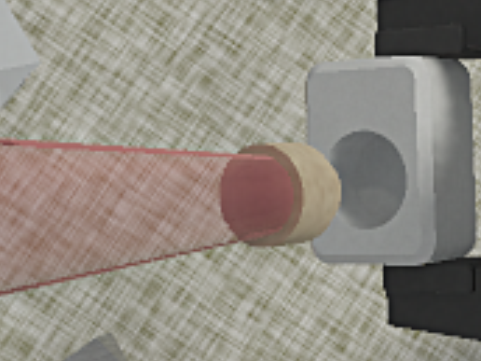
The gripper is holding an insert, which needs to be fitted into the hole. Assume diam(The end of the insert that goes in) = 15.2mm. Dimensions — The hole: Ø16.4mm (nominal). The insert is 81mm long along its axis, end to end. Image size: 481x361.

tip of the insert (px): (311, 191)
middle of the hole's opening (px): (364, 179)
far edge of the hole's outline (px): (323, 182)
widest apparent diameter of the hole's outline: 99 px
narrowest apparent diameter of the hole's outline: 83 px
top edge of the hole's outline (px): (360, 130)
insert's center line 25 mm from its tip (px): (209, 199)
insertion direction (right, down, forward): [0.51, 0.02, 0.86]
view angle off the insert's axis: 34.1°
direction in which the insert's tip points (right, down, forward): [0.51, 0.02, 0.86]
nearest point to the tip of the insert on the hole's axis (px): (305, 183)
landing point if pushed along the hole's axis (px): (369, 187)
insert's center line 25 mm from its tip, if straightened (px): (209, 199)
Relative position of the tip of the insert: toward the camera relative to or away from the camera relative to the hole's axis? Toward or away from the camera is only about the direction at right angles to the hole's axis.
toward
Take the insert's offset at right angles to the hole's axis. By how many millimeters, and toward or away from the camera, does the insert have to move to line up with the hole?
1 mm away from the camera.
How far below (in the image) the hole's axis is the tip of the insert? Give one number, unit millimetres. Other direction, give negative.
1
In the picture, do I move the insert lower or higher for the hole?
Move it higher in the picture.
